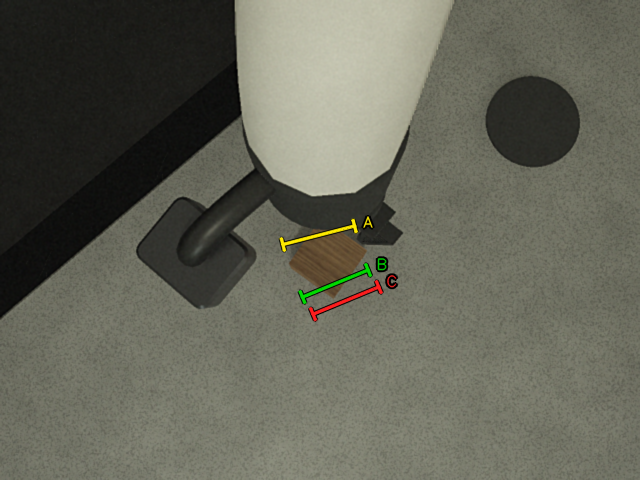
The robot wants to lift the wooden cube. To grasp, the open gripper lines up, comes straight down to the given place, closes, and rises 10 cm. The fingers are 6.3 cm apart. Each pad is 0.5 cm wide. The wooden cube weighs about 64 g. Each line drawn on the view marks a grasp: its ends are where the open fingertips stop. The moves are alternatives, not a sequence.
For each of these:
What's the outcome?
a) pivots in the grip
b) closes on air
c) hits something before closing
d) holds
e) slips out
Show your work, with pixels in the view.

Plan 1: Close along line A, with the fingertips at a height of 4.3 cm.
Open fingertips: (282, 244) and (354, 226)
Way in: clear.
The fingers overlap it by 0.4 cm from their tips.
They meet a corner or a slope.
That's too steep for friction to hold.
Answer: e

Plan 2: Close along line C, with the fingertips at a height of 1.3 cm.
Open fingertips: (313, 314) and (378, 287)
Way in: clear.
Between the pads: nothing. They close 0.3 cm to the side of it.
Answer: b
